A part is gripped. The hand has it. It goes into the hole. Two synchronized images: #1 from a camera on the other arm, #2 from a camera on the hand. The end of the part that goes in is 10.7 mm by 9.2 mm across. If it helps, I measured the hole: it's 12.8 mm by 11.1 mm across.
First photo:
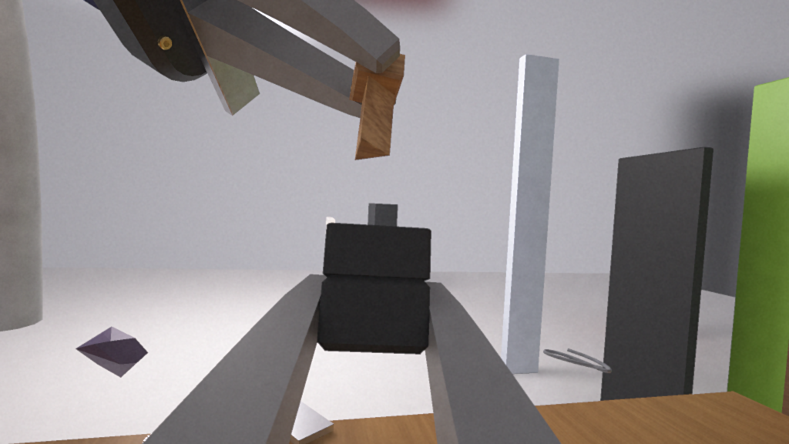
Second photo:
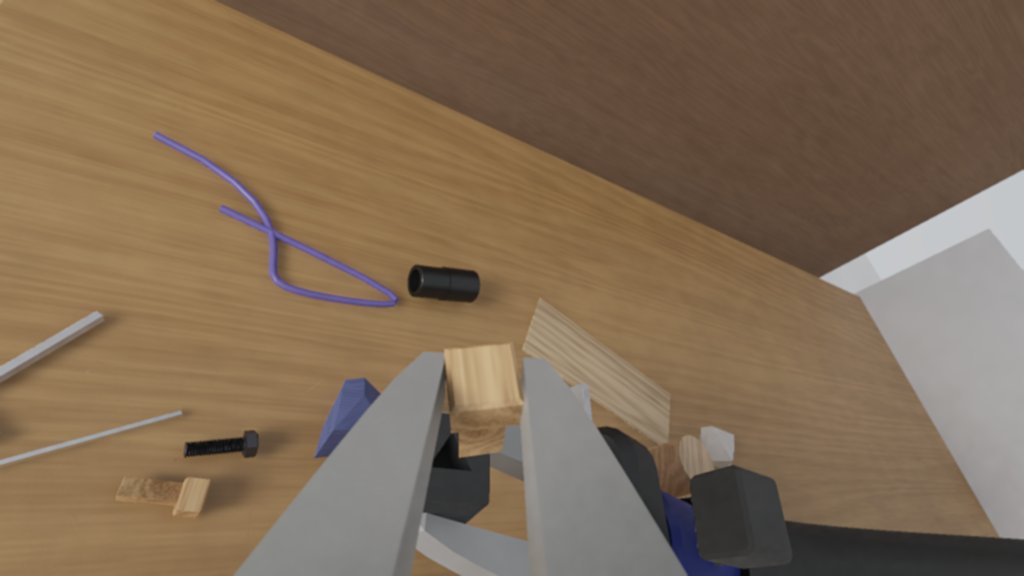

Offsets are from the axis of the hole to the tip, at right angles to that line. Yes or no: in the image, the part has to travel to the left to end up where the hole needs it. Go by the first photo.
No

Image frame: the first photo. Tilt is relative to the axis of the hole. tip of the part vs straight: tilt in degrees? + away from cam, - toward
-15°

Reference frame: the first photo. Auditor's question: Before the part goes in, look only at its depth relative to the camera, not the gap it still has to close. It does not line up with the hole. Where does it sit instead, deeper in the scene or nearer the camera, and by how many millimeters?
Nearer the camera, 2.0 mm

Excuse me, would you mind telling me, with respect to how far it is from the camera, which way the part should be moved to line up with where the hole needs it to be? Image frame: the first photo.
Farther from the camera

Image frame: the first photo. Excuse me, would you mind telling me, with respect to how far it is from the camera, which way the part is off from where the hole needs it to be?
Too near the camera

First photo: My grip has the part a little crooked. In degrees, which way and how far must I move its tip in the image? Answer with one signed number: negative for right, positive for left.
-2°

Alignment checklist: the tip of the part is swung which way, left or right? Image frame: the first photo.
left

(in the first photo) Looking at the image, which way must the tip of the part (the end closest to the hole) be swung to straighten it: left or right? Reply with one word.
right
